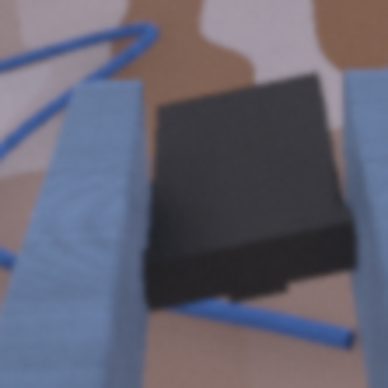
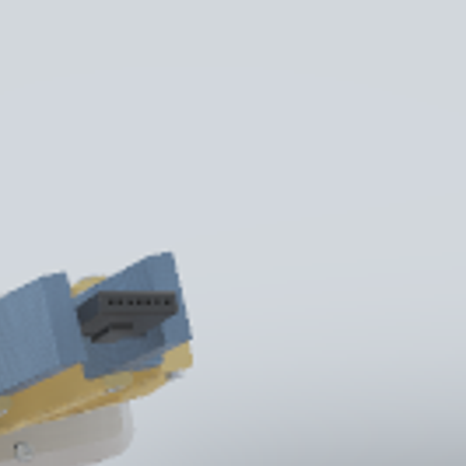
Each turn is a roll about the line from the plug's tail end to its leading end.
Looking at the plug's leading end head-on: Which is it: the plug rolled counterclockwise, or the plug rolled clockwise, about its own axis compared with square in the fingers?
Clockwise
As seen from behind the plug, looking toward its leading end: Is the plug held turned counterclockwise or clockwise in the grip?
Counterclockwise
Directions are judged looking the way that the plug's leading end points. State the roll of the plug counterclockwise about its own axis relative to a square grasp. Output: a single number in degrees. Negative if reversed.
+11
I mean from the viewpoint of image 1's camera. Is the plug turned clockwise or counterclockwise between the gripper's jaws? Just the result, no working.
Counterclockwise
